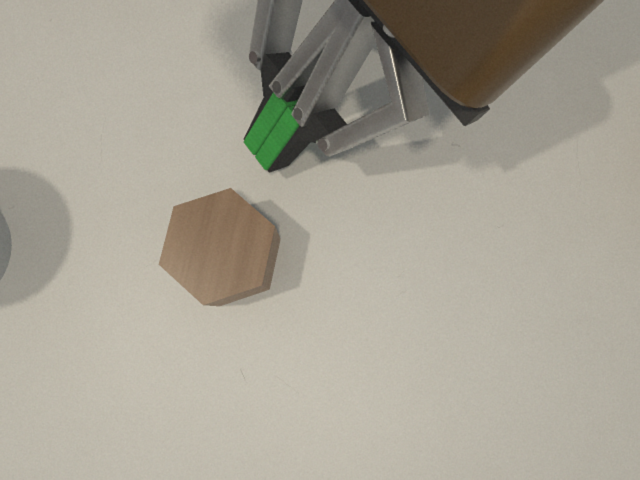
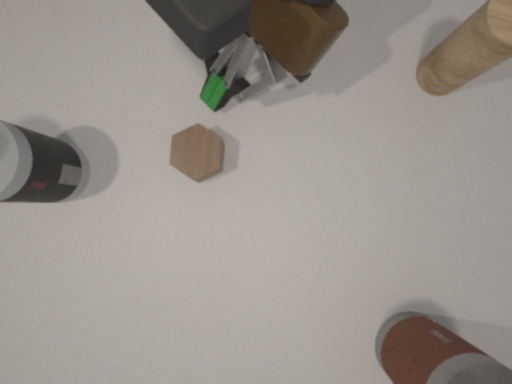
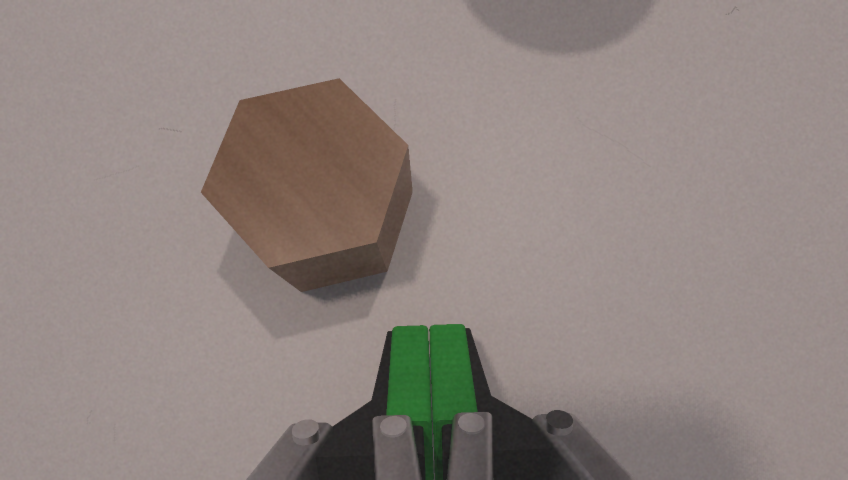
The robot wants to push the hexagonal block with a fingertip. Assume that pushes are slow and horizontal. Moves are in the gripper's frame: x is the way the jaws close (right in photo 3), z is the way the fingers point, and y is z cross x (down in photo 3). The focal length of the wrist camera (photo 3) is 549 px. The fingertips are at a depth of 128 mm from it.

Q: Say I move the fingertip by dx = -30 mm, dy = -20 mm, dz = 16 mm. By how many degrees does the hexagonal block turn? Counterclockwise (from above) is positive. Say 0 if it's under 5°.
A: -16

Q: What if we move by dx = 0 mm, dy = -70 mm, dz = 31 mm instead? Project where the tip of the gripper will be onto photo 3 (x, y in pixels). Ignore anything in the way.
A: (417, 24)
